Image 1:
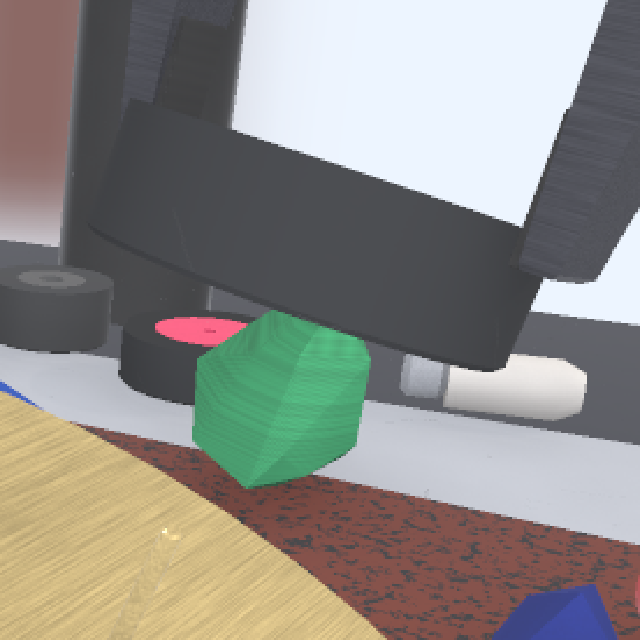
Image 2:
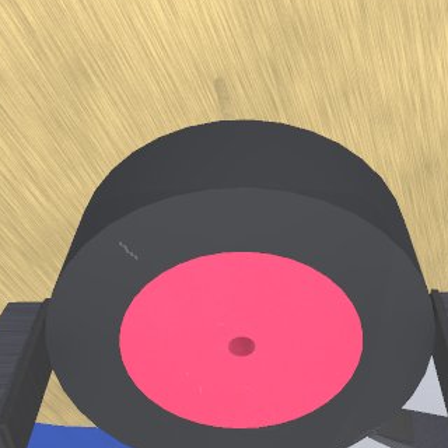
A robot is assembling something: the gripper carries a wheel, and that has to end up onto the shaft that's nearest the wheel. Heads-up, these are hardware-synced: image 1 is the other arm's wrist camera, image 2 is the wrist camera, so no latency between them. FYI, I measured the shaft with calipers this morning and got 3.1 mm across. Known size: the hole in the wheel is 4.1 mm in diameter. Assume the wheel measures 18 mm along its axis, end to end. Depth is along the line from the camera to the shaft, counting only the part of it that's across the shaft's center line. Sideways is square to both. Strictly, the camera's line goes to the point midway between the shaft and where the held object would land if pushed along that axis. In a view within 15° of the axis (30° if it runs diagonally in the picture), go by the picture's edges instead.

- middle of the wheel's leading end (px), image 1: (288, 295)
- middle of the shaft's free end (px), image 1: (173, 530)
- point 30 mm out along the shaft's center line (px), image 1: (263, 349)
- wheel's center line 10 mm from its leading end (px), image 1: (316, 223)
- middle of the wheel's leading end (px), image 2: (243, 258)
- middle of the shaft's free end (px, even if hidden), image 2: (239, 152)
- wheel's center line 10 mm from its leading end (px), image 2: (242, 304)
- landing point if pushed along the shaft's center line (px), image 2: (212, 128)
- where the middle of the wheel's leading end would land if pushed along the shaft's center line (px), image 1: (187, 498)
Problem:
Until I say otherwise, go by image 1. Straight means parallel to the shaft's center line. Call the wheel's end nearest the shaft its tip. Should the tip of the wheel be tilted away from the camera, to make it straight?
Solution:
Yes
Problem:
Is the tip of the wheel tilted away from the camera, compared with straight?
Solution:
No
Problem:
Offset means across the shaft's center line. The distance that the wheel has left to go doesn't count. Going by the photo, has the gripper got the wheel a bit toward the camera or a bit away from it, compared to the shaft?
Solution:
A bit away from the camera, 11 mm.
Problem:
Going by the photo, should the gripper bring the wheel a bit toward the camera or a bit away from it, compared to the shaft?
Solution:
A bit toward the camera, 11 mm.
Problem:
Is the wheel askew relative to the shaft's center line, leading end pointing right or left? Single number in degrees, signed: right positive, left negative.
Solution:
4.9
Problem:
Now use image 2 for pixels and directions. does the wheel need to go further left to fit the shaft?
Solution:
no
